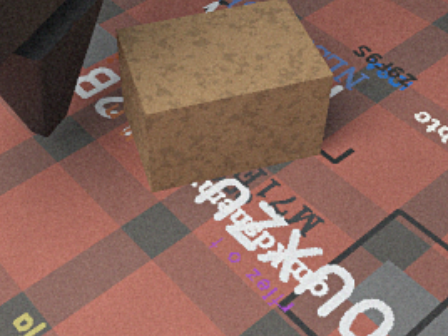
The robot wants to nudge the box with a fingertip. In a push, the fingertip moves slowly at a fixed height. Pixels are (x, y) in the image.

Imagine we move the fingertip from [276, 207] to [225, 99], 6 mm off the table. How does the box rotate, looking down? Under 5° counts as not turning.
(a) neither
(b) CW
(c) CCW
c
